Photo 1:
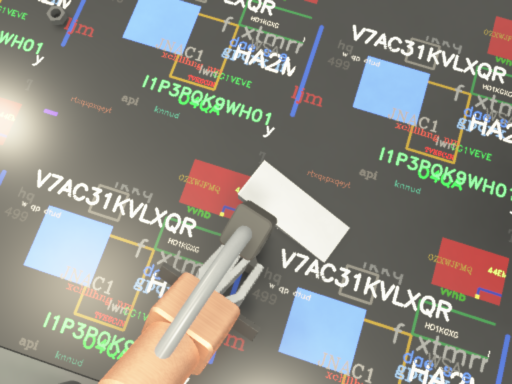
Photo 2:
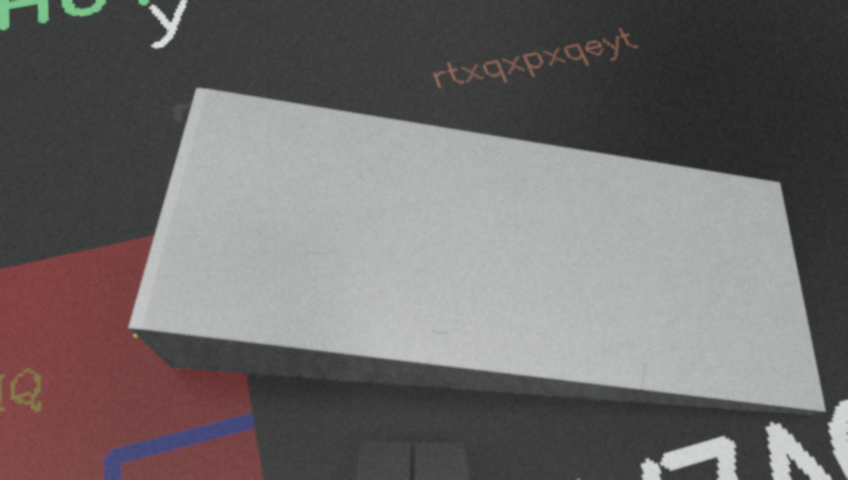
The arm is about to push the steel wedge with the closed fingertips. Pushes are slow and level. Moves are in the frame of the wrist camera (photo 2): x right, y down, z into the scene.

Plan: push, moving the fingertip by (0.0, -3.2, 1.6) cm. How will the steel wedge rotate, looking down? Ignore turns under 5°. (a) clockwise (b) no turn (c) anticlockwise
b

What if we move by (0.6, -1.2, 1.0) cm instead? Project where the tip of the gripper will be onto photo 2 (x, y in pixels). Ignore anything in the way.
(449, 383)

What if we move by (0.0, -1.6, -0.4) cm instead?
(412, 375)

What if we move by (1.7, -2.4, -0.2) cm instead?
(518, 327)
